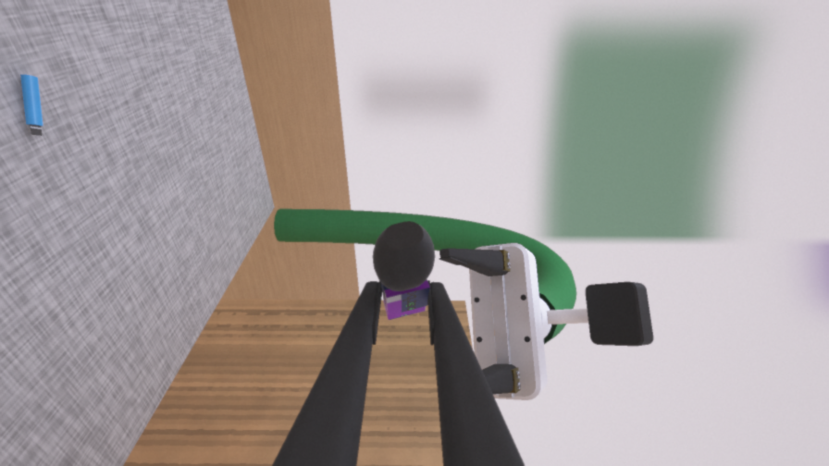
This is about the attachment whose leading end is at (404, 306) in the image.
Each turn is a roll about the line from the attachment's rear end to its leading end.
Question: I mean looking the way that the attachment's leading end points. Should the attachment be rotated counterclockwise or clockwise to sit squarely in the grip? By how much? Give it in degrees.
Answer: clockwise, 16 degrees

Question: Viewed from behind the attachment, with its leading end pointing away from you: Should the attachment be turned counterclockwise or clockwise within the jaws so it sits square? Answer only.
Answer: clockwise

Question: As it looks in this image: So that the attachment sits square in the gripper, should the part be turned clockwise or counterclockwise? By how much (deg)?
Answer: clockwise, 16 degrees
